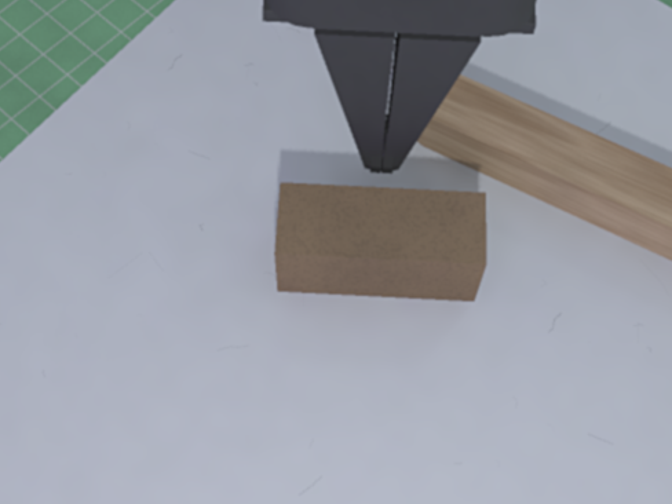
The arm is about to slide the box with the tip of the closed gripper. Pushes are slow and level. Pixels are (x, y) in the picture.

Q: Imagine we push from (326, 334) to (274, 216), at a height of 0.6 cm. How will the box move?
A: It slides, and turns clockwise by about 40° (seen from above).
